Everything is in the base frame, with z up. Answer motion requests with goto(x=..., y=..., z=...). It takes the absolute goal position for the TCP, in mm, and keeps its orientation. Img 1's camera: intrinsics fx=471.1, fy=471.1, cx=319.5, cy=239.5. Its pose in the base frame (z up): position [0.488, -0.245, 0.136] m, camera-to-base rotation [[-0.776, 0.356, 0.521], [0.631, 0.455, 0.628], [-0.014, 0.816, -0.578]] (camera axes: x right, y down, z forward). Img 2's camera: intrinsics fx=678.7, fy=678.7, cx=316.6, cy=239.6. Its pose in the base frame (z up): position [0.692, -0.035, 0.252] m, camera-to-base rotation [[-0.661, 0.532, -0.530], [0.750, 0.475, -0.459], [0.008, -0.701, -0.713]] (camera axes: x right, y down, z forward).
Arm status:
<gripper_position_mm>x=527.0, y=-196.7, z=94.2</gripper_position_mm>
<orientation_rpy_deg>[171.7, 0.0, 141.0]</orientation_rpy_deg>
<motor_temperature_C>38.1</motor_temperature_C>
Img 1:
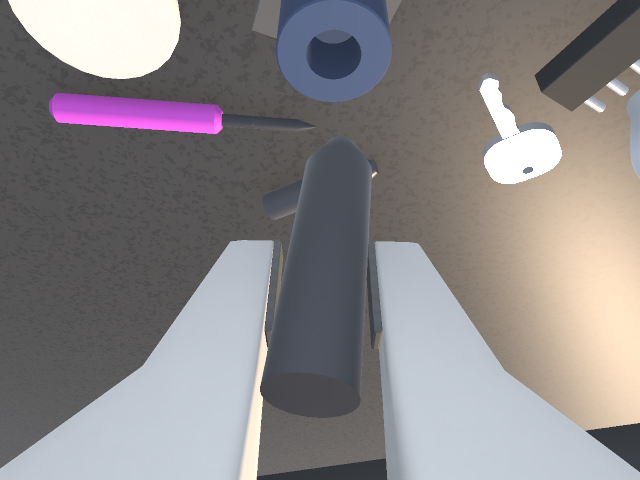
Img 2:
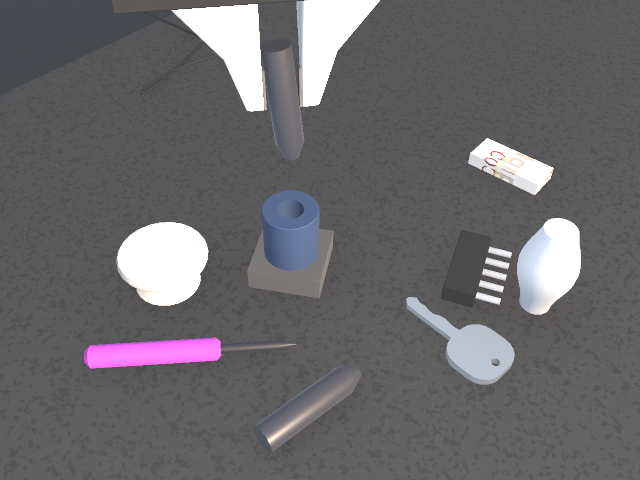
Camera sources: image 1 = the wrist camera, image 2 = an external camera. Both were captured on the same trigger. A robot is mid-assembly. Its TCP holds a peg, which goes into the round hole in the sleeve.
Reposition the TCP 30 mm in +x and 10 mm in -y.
goto(x=557.0, y=-206.7, z=94.2)
